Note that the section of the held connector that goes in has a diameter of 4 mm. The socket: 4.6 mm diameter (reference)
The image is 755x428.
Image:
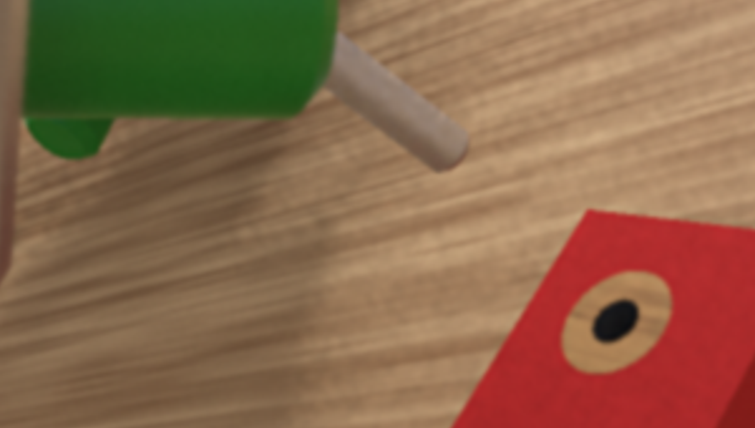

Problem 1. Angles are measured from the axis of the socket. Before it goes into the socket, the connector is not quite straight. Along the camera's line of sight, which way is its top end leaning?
Away from the camera
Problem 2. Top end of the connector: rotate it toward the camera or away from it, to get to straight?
Toward
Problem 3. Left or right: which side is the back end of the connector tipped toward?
Left
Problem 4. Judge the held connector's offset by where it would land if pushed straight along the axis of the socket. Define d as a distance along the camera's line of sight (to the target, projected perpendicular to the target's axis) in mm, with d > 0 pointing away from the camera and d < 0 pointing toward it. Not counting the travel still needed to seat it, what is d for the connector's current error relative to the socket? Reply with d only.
-2.0
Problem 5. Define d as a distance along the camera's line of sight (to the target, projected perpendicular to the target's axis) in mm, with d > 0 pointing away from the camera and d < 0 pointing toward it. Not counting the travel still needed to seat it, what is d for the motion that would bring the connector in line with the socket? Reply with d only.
2.0
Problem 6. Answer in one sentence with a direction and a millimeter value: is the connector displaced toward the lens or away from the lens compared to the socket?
It is displaced 2.0 mm toward the lens.
